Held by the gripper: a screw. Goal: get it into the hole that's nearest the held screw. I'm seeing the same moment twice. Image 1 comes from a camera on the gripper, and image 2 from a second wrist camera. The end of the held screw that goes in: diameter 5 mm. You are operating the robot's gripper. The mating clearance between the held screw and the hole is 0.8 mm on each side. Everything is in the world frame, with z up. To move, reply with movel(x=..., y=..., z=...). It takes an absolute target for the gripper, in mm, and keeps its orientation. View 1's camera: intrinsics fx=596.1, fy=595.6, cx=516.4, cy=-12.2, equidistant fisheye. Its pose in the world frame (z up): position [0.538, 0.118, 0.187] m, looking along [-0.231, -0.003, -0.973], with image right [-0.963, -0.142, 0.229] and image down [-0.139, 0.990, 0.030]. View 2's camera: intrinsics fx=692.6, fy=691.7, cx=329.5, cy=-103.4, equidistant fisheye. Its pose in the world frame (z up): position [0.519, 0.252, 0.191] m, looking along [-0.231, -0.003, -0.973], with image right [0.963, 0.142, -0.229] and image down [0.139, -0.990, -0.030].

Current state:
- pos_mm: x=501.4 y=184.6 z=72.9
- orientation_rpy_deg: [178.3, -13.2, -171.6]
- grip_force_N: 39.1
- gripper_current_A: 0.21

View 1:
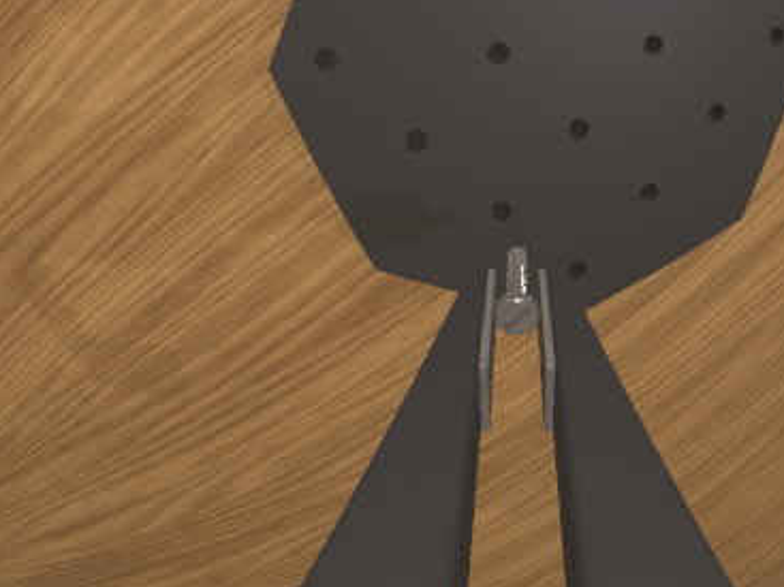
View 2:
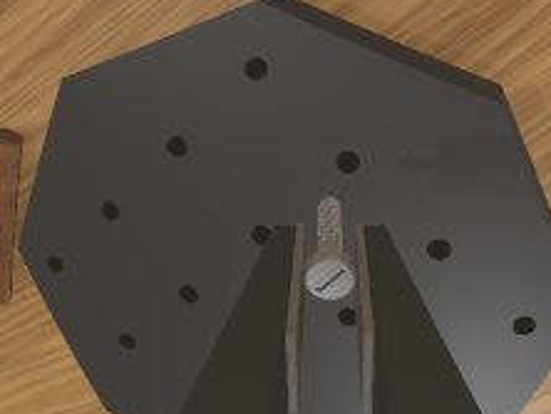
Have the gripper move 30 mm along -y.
movel(x=501.4, y=154.6, z=72.9)
